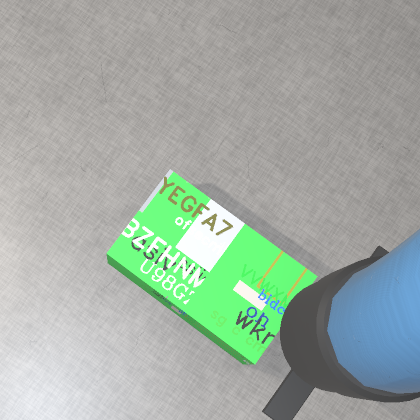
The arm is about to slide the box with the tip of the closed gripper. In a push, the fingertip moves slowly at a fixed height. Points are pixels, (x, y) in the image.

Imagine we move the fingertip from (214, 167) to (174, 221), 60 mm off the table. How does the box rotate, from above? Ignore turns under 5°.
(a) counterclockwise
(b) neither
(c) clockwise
a
